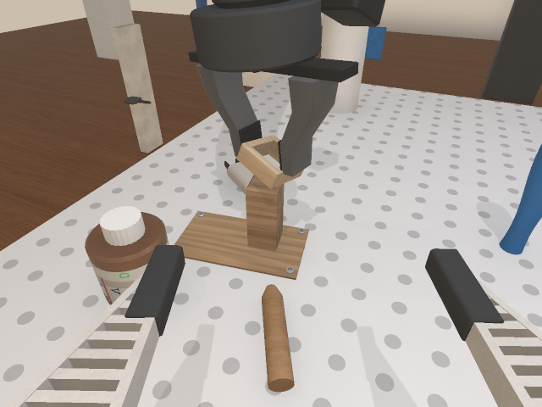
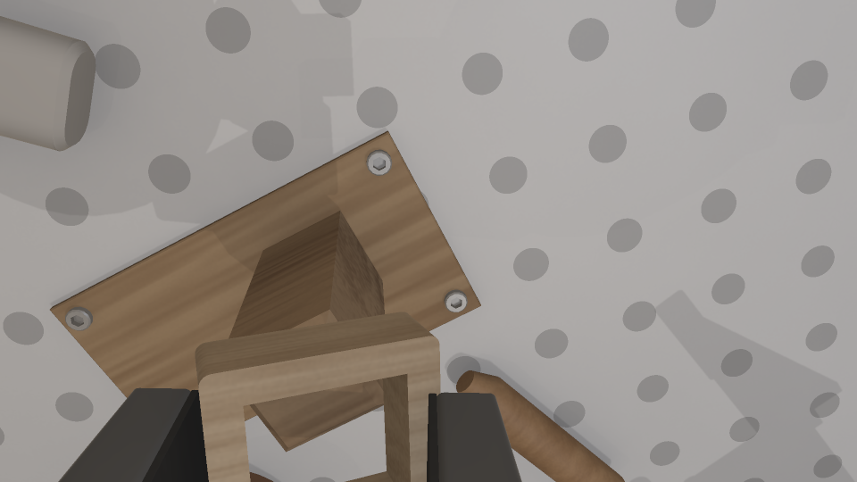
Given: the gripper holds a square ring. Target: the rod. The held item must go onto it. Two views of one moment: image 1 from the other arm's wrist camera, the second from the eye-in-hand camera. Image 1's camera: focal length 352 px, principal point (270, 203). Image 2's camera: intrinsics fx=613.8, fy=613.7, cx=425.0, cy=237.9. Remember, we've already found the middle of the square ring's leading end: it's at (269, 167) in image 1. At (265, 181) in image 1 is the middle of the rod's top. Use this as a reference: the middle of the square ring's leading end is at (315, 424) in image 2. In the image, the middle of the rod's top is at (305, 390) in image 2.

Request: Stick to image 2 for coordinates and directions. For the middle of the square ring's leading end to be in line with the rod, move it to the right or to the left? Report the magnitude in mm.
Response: left, 2.3 mm

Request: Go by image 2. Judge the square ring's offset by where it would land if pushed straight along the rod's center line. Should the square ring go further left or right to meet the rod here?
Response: left

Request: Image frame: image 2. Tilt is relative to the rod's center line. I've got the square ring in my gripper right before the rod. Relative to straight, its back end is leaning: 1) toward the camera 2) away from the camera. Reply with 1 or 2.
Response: 1

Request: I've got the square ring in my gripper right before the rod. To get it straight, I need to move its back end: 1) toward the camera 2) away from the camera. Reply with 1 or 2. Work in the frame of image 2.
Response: 2

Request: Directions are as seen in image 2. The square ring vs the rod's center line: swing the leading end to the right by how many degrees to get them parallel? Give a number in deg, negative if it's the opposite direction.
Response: 15

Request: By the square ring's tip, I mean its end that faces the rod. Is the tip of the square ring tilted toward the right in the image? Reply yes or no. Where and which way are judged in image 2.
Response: no

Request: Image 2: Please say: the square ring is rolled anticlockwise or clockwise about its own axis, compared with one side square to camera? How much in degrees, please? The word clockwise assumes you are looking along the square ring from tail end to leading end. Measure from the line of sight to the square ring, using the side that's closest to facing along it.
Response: clockwise, 18°

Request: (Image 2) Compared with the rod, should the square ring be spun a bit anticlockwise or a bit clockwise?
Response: anticlockwise

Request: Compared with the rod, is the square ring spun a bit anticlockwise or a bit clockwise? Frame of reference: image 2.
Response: clockwise

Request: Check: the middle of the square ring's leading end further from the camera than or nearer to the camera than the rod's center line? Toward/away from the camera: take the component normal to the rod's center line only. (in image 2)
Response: nearer
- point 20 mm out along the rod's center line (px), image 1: (265, 155)
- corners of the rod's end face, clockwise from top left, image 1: (256, 172), (281, 176), (274, 190), (248, 186)
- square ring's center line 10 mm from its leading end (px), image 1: (274, 155)
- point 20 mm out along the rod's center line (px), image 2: (294, 471)
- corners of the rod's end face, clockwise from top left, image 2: (231, 374), (325, 328), (376, 405), (288, 447)
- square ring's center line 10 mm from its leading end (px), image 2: (330, 456)
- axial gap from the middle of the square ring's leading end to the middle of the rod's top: 11.3 mm
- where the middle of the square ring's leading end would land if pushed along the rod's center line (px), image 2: (320, 383)
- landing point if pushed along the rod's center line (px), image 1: (269, 181)

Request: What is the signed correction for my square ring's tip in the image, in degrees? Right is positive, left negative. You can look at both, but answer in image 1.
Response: 19°

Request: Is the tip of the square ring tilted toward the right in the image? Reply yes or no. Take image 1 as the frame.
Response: no
